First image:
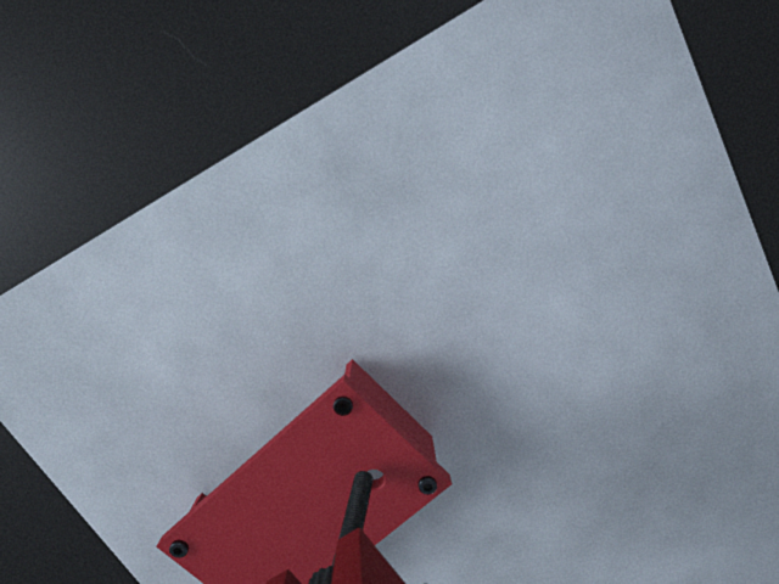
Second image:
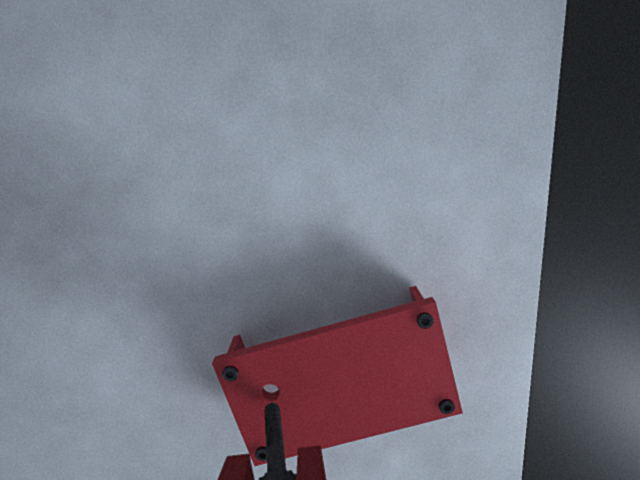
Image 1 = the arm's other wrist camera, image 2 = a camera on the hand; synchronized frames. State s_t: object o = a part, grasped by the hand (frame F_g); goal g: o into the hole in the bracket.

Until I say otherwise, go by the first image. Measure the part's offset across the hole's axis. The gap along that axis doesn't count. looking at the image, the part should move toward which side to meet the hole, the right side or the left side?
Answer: the right side

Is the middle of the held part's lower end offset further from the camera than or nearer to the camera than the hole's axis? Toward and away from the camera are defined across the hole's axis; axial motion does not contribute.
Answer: nearer

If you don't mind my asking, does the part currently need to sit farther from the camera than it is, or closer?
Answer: farther

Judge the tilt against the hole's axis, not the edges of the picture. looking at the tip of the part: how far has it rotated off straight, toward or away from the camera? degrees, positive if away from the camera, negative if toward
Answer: -5.9°

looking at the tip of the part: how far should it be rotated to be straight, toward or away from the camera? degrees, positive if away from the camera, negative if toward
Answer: +5.9°

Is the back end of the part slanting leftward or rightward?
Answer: It slants leftward.

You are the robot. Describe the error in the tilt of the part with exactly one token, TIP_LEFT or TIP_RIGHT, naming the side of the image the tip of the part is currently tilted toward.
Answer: TIP_RIGHT
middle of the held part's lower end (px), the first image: (363, 478)
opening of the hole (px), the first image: (373, 479)
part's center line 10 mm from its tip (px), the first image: (358, 502)
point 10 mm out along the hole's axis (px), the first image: (372, 501)
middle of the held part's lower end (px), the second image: (272, 409)
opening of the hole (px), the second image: (270, 392)
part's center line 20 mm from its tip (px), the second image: (275, 447)
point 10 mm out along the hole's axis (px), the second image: (267, 410)
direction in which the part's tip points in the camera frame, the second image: [-0.16, -0.23, 0.96]
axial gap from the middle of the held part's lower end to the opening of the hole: 4 mm
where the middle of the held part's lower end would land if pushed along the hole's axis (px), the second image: (273, 402)
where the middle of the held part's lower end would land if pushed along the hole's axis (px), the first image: (364, 470)
